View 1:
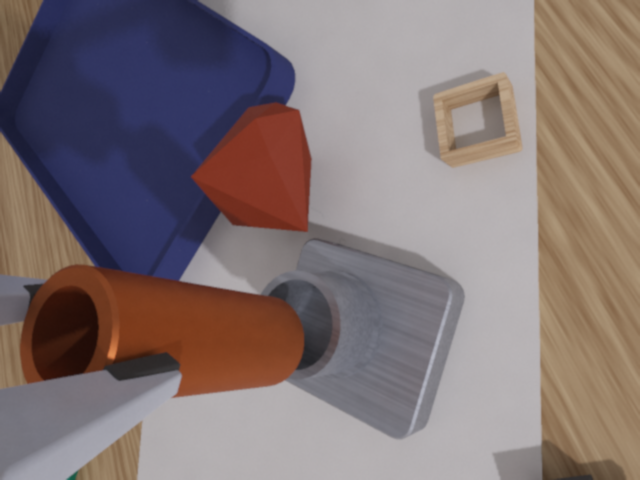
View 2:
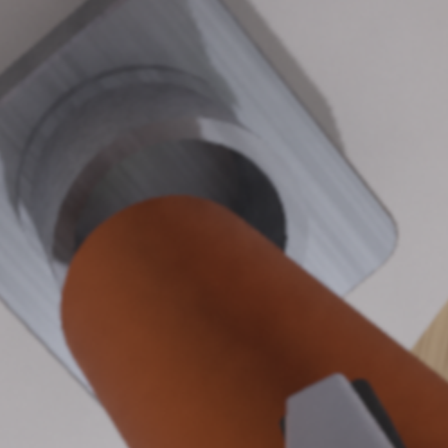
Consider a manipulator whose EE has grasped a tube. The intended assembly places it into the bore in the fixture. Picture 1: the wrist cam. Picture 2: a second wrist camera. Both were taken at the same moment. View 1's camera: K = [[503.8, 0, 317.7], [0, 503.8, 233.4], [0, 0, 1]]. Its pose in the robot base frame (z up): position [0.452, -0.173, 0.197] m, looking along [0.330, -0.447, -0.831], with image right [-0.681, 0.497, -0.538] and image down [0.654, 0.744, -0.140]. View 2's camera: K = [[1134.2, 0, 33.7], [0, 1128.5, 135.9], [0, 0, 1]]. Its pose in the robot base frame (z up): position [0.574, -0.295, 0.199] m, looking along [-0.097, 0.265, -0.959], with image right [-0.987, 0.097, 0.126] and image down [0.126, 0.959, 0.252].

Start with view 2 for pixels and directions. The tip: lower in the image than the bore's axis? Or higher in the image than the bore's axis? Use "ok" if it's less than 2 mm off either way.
lower
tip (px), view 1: (265, 340)
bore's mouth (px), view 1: (294, 324)
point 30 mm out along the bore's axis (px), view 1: (238, 324)
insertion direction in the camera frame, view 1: [0.54, 0.14, 0.83]
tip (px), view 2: (166, 299)
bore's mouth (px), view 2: (181, 244)
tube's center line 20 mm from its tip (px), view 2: (223, 363)
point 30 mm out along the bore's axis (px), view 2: (244, 328)
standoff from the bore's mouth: 1.26 cm
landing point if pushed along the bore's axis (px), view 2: (145, 266)
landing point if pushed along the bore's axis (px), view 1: (287, 339)
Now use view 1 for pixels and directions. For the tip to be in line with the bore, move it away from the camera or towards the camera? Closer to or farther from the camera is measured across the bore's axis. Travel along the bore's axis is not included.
towards
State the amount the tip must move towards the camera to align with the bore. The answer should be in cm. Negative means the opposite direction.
0.32
